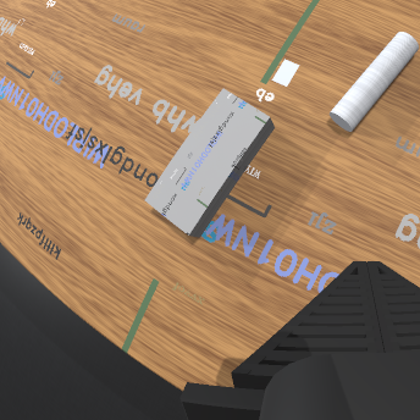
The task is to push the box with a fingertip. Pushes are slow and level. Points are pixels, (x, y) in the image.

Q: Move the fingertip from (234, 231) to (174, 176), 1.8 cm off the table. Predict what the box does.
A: It slides, and turns clockwise by about 40° (seen from above).
